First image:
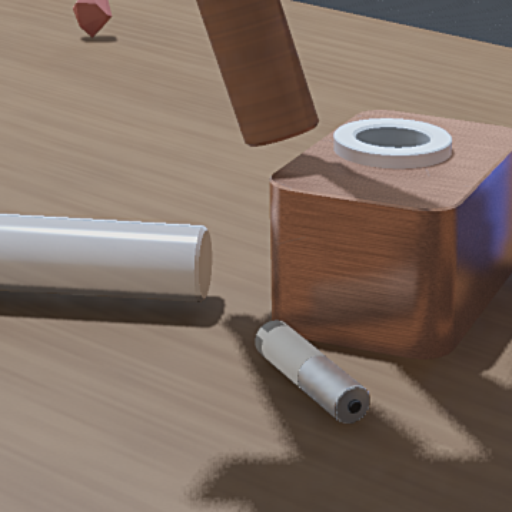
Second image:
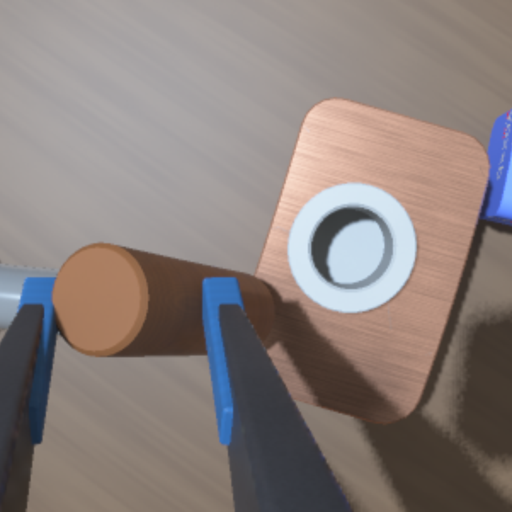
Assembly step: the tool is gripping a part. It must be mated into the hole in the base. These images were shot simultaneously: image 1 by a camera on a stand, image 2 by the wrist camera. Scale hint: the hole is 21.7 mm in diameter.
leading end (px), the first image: (283,135)
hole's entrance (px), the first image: (393,135)
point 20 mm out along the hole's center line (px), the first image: (394,66)
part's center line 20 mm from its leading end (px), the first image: (259,64)
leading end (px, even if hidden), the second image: (237,313)
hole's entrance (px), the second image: (352,248)
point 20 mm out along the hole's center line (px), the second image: (358,250)
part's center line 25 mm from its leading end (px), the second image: (194,309)
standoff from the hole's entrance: 3 mm
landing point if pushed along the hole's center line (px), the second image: (238,311)
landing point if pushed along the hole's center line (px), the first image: (283,147)
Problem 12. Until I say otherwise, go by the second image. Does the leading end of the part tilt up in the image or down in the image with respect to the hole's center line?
down
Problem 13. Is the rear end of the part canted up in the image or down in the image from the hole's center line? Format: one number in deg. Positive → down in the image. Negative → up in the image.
-8
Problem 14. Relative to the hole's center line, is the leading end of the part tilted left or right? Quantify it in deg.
right, 19 deg
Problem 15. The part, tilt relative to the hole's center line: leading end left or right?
right
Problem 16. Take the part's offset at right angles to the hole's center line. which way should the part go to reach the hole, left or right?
right
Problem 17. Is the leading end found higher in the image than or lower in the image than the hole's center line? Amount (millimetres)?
lower, 16 mm
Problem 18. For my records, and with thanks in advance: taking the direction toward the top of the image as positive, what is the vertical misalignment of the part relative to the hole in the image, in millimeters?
-16 mm
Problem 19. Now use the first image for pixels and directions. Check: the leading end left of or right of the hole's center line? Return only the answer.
left
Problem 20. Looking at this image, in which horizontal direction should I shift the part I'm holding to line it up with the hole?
To the right.
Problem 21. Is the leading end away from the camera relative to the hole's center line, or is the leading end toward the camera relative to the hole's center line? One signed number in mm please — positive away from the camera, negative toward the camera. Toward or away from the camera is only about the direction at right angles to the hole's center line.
-14
